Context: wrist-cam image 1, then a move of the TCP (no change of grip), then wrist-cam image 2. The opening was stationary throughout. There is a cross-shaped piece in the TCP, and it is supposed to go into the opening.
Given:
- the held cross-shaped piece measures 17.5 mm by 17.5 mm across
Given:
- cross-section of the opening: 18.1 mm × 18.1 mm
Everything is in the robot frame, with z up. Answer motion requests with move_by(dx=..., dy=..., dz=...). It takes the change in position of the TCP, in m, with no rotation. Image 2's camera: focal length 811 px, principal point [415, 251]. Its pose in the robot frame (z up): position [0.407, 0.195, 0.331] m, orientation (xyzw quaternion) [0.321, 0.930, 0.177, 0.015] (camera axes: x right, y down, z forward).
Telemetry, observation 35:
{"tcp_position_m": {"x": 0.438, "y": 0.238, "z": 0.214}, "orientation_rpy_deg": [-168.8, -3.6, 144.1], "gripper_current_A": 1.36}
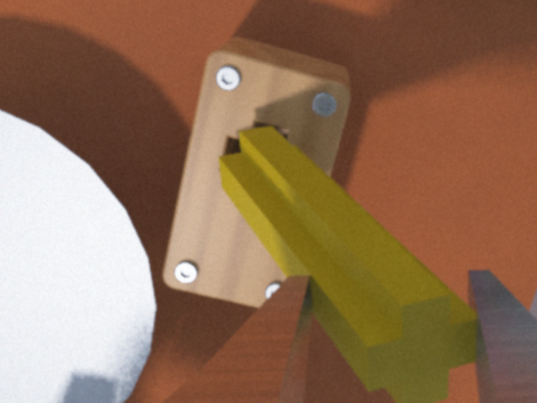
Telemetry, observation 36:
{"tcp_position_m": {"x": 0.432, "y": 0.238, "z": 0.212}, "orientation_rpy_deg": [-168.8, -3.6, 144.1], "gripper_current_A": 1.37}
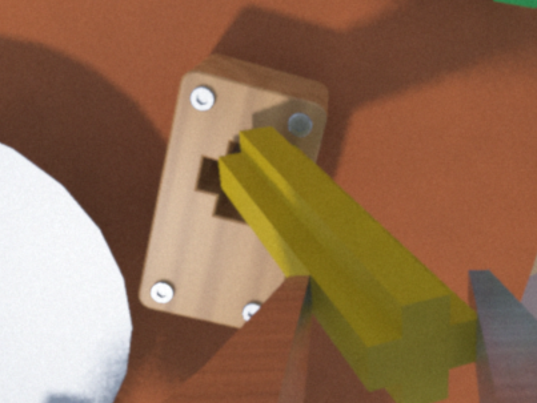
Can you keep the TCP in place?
move_by(dx=0.000, dy=0.000, dz=0.000)
